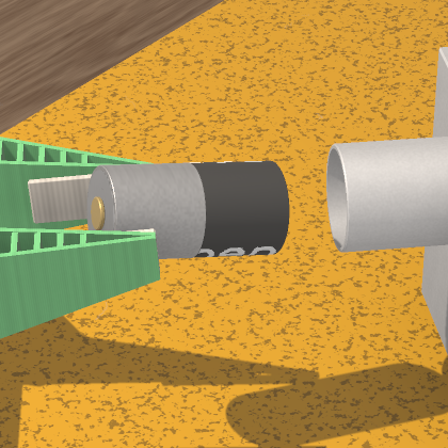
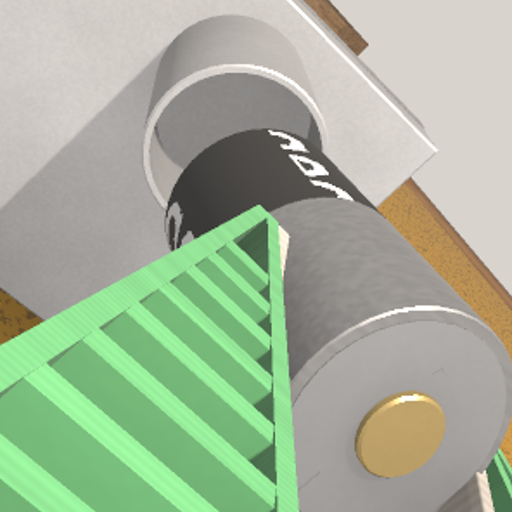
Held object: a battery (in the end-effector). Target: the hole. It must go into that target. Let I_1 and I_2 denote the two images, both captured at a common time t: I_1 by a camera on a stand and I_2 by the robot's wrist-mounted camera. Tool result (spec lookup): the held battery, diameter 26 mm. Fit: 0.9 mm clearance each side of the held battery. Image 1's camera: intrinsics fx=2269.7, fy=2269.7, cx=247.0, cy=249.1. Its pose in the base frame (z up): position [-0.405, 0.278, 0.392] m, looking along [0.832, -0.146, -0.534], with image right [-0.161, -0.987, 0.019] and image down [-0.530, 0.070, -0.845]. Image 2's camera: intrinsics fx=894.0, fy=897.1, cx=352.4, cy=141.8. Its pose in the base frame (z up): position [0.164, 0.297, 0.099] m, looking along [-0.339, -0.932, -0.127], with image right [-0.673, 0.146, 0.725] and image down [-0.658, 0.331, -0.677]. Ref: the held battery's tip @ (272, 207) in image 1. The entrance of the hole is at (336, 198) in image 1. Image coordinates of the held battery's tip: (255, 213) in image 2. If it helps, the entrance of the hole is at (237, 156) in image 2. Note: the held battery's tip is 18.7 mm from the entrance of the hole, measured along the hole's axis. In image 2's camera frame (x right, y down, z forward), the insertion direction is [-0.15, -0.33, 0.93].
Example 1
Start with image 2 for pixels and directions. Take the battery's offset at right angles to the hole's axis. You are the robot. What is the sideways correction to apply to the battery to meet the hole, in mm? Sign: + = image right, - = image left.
-2.0 mm

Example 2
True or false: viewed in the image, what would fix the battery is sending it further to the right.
False

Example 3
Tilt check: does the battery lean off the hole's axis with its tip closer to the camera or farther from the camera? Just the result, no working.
closer

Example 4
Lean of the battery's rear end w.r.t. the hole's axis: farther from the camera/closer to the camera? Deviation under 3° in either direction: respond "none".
none

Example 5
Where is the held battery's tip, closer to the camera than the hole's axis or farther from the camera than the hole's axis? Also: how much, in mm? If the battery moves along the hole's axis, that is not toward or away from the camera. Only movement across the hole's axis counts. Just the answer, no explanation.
farther, 2.1 mm
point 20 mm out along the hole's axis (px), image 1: (266, 203)
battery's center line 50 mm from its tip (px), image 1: (100, 213)
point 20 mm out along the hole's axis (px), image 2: (240, 205)
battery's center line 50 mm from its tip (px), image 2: (397, 430)
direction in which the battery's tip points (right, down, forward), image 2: [-0.36, -0.34, 0.87]
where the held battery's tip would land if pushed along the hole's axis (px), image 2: (250, 167)
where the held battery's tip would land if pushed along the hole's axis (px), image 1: (338, 203)

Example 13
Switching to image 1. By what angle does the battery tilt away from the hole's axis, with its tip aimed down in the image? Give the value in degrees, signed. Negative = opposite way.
2
